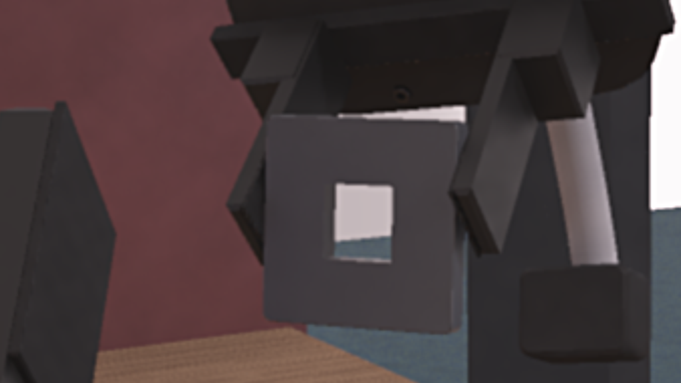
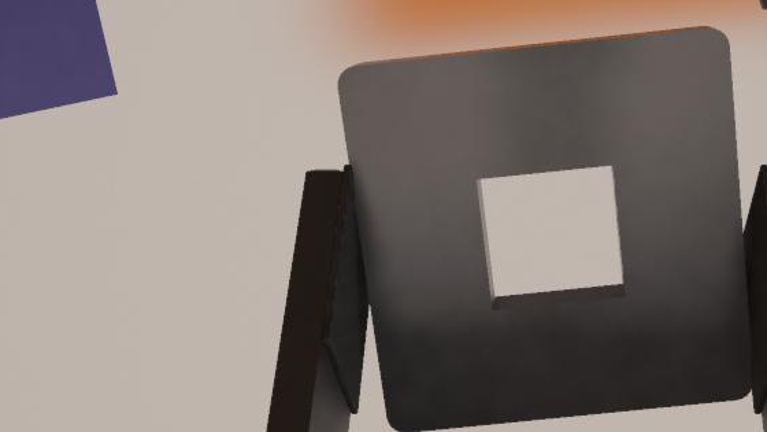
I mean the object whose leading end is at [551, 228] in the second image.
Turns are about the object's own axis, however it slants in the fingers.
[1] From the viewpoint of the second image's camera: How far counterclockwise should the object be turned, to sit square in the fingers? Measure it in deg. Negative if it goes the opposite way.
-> -6
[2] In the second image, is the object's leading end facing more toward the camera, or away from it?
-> Away
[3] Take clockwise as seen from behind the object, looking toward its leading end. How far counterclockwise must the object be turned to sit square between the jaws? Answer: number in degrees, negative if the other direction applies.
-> -6
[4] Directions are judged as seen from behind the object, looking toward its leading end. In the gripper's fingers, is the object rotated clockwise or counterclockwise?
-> Counterclockwise
